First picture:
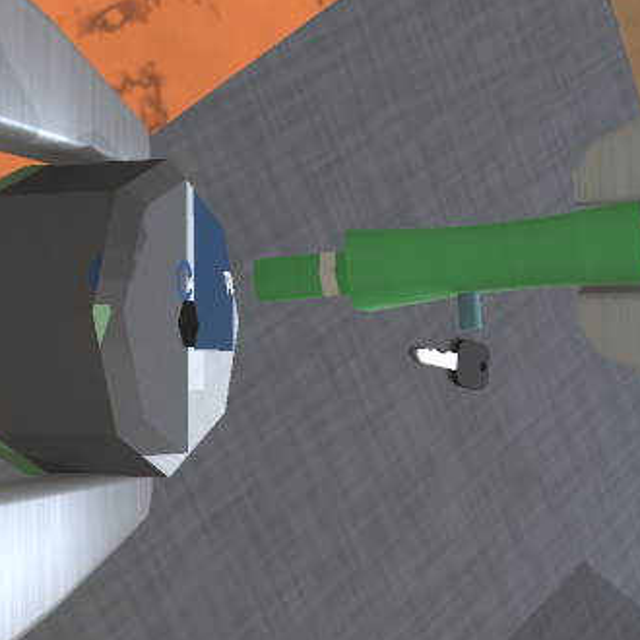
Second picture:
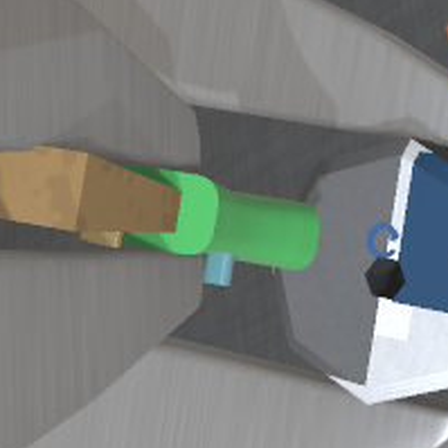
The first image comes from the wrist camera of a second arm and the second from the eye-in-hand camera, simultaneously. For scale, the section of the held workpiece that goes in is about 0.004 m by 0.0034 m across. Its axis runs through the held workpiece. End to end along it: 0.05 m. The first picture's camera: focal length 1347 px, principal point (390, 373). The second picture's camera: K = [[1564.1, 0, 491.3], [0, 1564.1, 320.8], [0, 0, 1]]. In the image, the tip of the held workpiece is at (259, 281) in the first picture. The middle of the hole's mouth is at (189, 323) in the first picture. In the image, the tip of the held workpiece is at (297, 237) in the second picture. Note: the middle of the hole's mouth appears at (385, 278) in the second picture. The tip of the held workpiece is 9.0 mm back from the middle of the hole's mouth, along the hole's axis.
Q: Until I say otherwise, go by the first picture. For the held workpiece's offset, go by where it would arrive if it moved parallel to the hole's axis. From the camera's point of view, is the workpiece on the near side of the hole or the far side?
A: The near side.
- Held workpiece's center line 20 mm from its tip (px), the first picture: (499, 257)
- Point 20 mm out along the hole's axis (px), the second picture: (297, 281)
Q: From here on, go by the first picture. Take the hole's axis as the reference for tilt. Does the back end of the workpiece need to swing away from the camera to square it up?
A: No
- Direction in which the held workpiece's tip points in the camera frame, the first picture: [-0.98, 0.08, 0.18]
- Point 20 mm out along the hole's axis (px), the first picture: (406, 320)
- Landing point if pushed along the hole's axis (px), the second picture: (336, 237)
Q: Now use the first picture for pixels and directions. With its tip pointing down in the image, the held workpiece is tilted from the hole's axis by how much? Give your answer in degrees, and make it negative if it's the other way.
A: 4
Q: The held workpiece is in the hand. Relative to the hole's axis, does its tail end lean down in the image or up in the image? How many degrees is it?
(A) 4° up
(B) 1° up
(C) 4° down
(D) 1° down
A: A
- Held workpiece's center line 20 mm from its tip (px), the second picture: (213, 220)
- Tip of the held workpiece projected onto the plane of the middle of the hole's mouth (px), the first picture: (159, 283)
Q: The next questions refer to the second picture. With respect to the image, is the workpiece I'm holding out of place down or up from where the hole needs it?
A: up
